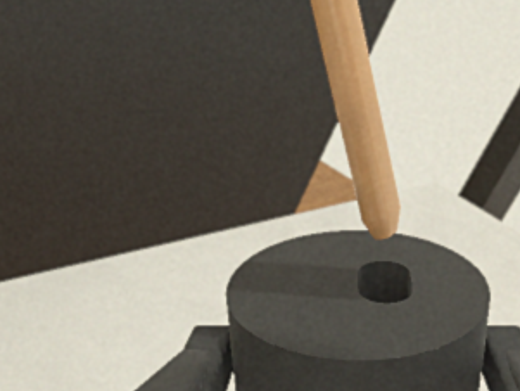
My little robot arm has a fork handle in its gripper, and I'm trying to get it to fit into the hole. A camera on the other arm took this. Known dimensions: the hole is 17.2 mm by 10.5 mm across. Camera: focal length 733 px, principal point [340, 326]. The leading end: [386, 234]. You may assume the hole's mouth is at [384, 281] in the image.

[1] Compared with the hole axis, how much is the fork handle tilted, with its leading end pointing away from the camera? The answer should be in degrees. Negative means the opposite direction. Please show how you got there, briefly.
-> If it were straight, the fork handle would be seen about 65° from end-on
It's seen about 79° from end-on
Its back end leans 79 - 65 = 14° away from the camera, so its leading end points toward the camera
Final answer: -14
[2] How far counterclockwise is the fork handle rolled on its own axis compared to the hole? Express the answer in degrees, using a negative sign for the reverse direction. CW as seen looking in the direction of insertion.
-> -19
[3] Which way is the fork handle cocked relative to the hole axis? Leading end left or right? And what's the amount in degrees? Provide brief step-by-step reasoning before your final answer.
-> Leading end at [386, 234]
30 mm back along its center line: [350, 70]
If it were straight, that would be at [391, 70]
The difference has a component of 42.6 px left
At about 5.82 px/mm, that's 42.6 / 5.82 = 7.3 mm
Its back end leans asin(7.3 / 30) = 14° that way, so its leading end points right
Final answer: Right, 14 degrees
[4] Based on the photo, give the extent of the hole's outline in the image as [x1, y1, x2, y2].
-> [357, 261, 412, 303]
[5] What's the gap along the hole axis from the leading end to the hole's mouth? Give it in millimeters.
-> 10.0 mm
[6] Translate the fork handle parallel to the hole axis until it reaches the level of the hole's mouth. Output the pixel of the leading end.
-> [384, 281]
